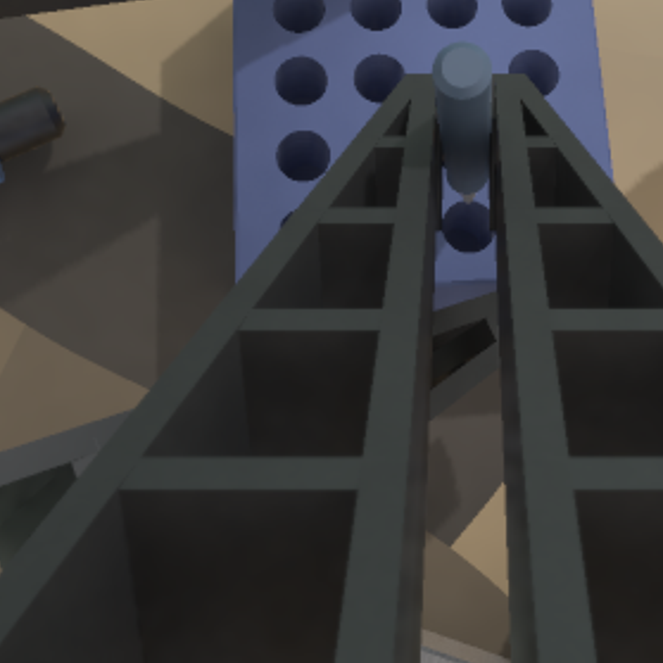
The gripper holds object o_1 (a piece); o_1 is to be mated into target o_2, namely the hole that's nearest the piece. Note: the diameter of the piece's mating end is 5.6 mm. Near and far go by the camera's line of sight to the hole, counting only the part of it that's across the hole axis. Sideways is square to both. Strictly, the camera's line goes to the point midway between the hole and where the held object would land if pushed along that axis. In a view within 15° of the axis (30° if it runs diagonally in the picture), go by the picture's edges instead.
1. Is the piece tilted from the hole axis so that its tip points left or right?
Right

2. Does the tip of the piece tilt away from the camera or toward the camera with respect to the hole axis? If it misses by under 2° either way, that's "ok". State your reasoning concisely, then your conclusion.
Tip at (468, 200)
50 mm back along its center line: (464, 125)
If it were straight, that would be at (508, 95)
The difference has a component of 42.8 px toward the camera
At about 7.42 px/mm, that's 42.8 / 7.42 = 5.8 mm
Its top leans asin(5.8 / 50) = 7° that way, so its tip points away from the camera
So: Away

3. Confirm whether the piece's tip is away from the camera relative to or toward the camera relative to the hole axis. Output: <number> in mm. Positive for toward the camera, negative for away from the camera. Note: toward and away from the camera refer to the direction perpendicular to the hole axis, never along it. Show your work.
Tip at (468, 200), hole at (468, 226)
Gap along the axis ≈ 1.8 mm
Pushed straight in, it lands at (467, 203)
Its miss has a component of 21.1 px away from the camera
Scale that way ≈ 5.75 px/mm
Offset = 21.1 / 5.75 = 3.7 mm
So: -3.7

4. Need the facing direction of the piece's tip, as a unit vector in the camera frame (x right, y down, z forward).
[0.01, 0.25, 0.97]

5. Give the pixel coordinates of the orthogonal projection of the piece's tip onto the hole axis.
(469, 223)
